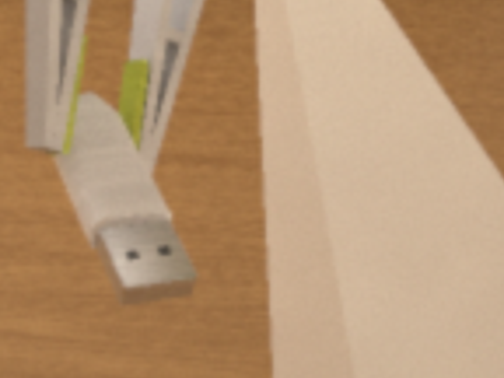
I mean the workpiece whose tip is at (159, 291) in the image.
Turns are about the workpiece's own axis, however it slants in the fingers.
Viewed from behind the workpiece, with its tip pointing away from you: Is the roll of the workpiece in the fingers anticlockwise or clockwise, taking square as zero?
clockwise
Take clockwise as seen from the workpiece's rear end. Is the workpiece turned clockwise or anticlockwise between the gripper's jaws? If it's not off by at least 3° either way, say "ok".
clockwise
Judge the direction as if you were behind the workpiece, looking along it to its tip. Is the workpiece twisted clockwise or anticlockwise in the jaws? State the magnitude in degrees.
clockwise, 31°
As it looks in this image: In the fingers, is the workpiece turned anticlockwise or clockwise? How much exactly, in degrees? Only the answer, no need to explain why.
anticlockwise, 31°
